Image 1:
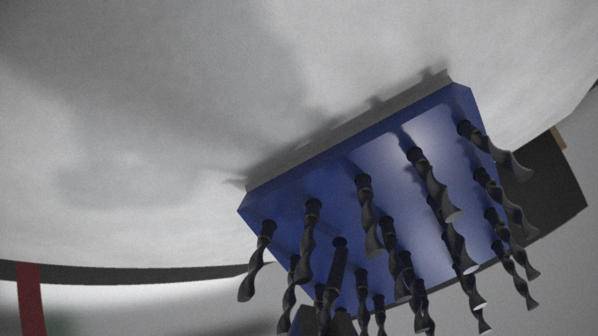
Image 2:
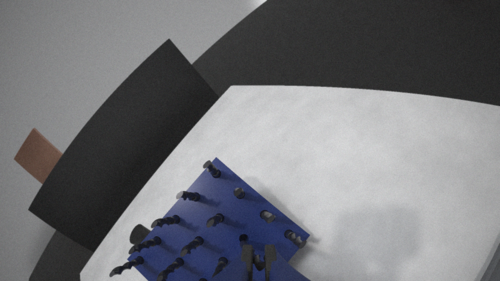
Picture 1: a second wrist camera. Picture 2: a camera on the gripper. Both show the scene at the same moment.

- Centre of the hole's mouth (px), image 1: (339, 242)
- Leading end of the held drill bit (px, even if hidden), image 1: (342, 250)
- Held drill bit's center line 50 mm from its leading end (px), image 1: (321, 331)
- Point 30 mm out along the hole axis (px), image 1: (339, 284)
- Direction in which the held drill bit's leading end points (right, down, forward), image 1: [0.26, -0.36, 0.90]
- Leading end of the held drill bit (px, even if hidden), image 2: (243, 244)
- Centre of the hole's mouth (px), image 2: (243, 238)
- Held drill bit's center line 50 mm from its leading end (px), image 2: (256, 258)
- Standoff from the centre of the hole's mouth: 9.6 mm
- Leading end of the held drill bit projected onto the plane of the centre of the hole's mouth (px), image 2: (243, 242)
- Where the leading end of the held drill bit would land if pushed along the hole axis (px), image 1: (342, 238)

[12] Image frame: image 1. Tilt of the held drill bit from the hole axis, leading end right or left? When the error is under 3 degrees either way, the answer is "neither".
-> Right

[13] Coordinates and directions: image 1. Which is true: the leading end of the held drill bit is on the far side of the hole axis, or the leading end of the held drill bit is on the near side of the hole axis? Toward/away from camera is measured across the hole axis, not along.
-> Near side

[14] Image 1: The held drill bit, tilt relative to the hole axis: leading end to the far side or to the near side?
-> Far side
